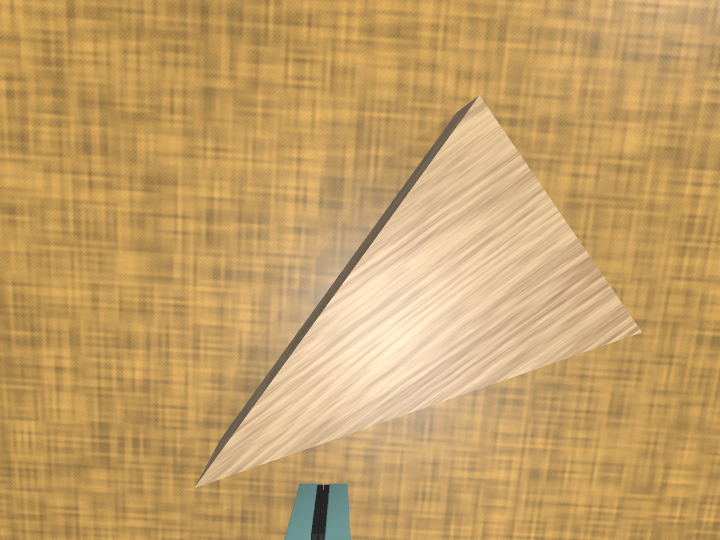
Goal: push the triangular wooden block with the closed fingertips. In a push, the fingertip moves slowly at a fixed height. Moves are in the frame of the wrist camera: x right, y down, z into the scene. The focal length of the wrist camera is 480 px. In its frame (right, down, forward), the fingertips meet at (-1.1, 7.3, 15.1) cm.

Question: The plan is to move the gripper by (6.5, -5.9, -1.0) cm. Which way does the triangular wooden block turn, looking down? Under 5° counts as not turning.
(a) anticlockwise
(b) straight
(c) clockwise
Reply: a
